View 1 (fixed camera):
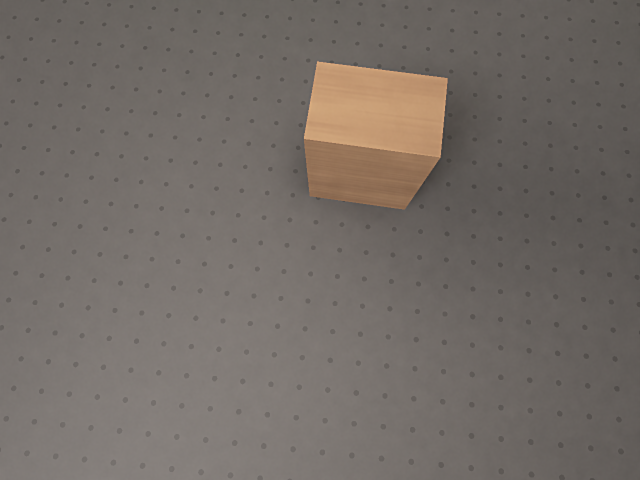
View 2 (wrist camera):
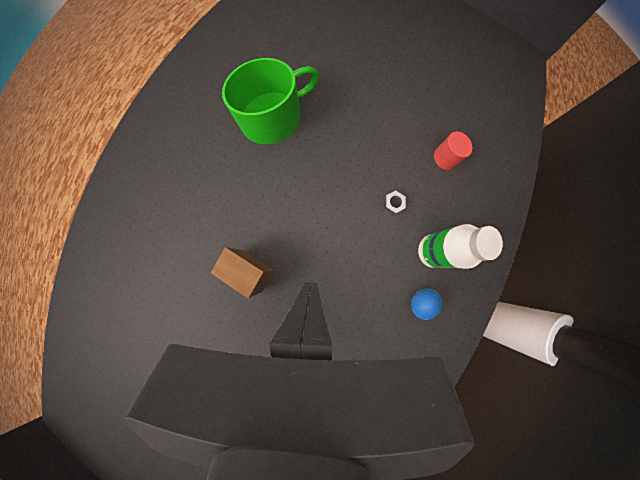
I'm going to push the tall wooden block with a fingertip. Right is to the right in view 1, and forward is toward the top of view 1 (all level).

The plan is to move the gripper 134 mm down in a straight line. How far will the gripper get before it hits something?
All the way
